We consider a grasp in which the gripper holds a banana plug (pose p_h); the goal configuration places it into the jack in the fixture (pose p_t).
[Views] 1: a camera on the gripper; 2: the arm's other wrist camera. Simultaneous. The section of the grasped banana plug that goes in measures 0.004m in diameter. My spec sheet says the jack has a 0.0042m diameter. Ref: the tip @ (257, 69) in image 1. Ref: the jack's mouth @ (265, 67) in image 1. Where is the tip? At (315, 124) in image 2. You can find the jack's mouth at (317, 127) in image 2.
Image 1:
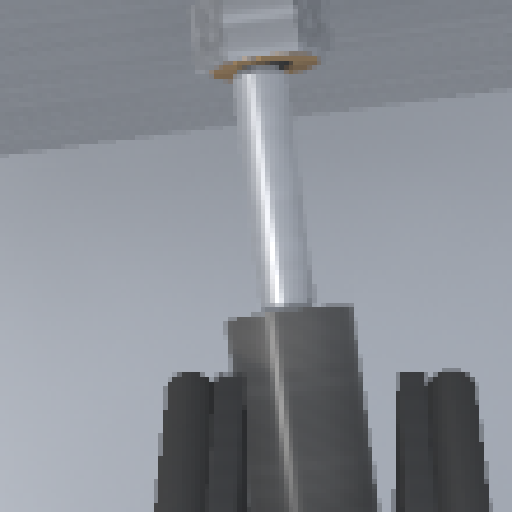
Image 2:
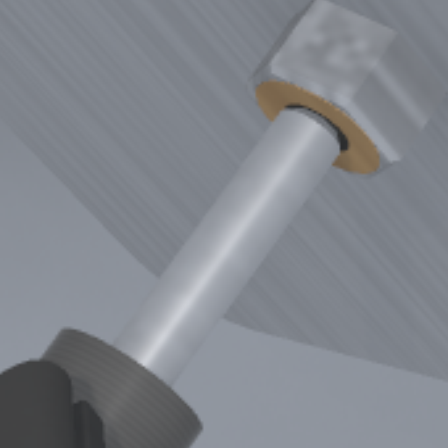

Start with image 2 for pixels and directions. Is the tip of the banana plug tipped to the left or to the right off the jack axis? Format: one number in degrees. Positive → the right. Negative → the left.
1
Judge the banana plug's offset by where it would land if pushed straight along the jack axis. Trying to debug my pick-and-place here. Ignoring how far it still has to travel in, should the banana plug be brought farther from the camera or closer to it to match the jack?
Farther
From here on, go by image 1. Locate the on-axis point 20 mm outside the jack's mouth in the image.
(299, 337)
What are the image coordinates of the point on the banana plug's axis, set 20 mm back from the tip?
(292, 340)
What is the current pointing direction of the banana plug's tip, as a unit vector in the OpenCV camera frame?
[-0.12, -0.99, 0.04]
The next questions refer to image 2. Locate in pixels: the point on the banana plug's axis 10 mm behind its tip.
(213, 265)
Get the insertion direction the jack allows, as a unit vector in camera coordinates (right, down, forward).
[0.58, -0.79, 0.19]
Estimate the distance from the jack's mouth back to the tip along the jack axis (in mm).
0.2
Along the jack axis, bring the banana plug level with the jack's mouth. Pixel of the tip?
(317, 121)
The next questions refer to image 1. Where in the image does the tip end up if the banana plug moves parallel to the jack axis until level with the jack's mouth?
(257, 66)
